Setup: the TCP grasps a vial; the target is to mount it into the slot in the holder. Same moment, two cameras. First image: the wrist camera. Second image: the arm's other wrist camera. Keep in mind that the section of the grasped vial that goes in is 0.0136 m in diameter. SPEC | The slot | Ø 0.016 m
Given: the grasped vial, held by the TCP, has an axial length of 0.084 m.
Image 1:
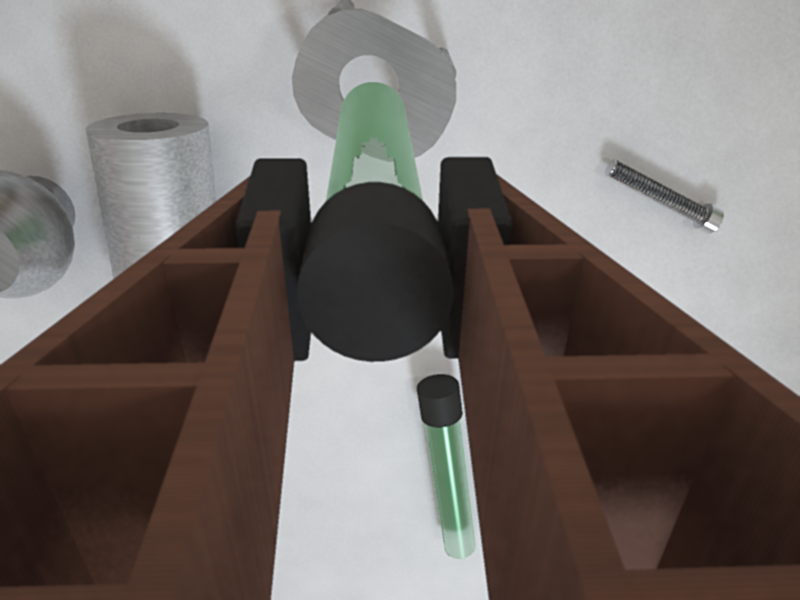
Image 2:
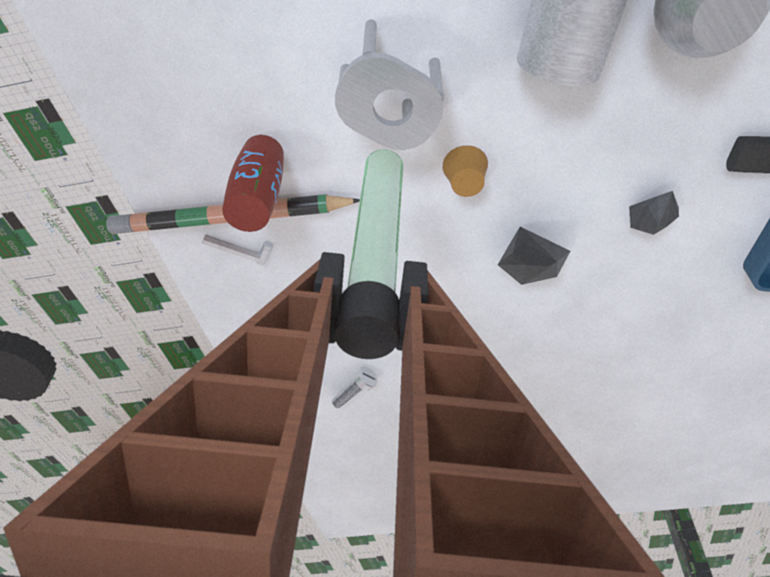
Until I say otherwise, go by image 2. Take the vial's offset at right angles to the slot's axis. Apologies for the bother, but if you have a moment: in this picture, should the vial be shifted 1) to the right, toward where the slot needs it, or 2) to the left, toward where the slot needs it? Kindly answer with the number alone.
1

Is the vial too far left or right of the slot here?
left

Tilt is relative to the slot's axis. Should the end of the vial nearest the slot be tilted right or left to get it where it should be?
left

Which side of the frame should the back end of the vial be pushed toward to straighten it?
Right

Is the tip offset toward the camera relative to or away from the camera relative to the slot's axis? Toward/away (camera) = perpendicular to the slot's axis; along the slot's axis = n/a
Away

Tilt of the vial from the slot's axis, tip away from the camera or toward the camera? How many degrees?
Away, 1°

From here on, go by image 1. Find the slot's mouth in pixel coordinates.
(368, 87)

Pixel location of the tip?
(373, 114)

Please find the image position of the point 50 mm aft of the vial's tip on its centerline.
(374, 190)

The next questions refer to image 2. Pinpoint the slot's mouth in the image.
(393, 108)

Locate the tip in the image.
(384, 164)

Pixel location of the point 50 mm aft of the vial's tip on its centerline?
(375, 254)

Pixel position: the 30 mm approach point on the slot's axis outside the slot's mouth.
(392, 147)

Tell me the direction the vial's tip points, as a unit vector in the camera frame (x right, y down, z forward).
[0.05, -0.67, 0.74]

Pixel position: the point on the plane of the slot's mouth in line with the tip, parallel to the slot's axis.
(385, 111)

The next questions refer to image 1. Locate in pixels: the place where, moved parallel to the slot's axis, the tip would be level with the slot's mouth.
(379, 80)
